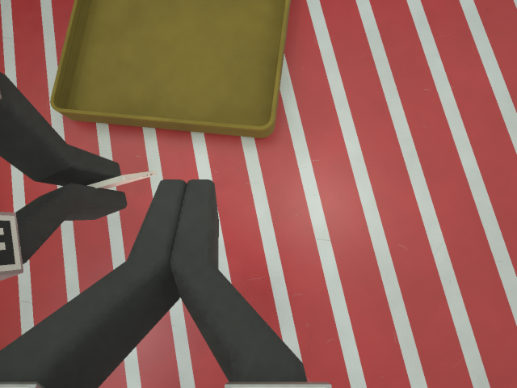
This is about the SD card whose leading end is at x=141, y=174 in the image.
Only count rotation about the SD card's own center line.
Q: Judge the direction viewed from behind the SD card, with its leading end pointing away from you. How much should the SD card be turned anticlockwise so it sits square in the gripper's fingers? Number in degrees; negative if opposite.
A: 15.3
